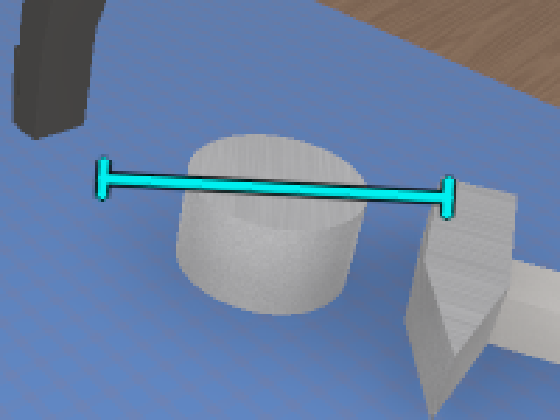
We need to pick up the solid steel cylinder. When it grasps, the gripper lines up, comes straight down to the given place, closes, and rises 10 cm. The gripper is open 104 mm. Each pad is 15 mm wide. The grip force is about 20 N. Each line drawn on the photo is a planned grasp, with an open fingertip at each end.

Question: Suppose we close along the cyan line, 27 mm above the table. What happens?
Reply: It's held firmly, and lifts cleanly.
